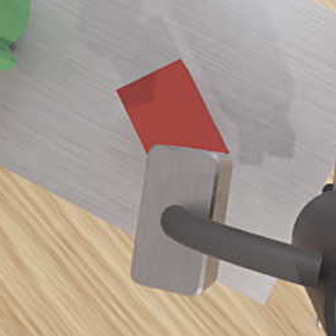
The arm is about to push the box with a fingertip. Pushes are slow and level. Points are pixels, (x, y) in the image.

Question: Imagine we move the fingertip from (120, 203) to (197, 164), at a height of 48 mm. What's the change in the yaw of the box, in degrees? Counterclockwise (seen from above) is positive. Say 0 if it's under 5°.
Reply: 39

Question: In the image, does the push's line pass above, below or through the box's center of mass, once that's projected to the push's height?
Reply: Below it
